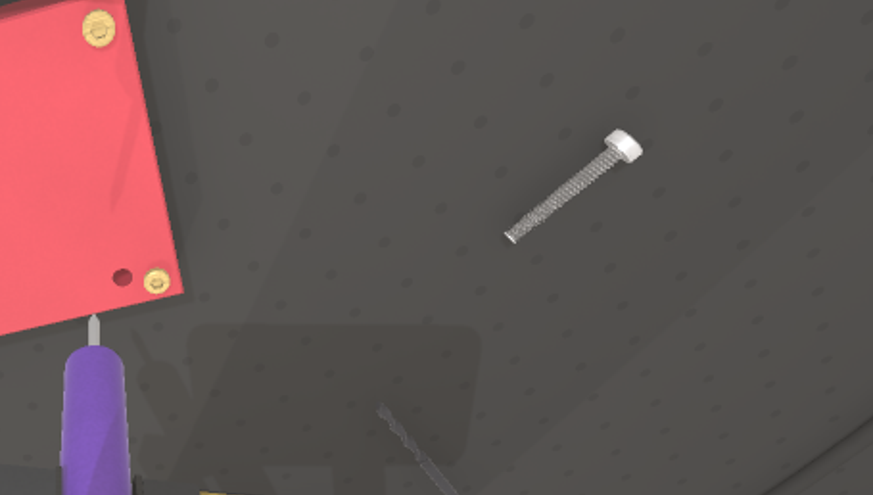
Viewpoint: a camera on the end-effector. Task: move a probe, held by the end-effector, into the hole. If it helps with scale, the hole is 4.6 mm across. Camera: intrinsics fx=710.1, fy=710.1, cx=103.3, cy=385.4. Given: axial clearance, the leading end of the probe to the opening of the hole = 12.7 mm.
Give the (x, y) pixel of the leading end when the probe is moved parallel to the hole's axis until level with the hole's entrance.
(92, 283)
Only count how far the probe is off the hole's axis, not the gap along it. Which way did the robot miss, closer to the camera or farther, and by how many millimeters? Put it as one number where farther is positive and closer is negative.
+1 mm
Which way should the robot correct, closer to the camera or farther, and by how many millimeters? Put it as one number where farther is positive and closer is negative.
-1 mm
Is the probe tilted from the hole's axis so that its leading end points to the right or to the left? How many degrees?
Right, 1.5°
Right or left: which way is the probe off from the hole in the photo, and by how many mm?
Left, 7 mm
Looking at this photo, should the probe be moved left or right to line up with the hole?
It should be moved right.
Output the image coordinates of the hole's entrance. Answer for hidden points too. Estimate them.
(122, 277)
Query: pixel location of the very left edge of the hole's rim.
(112, 278)
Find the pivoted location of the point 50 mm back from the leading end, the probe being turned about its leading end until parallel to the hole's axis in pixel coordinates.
(103, 484)
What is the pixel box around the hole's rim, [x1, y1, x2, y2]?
[112, 268, 132, 286]
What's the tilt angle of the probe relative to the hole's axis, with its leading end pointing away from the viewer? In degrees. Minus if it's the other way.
1.0
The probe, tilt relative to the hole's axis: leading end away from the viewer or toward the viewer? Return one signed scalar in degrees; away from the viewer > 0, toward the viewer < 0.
1.0
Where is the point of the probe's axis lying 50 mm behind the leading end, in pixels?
(95, 480)
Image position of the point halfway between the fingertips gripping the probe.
(93, 492)
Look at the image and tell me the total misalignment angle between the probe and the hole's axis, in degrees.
1.8°
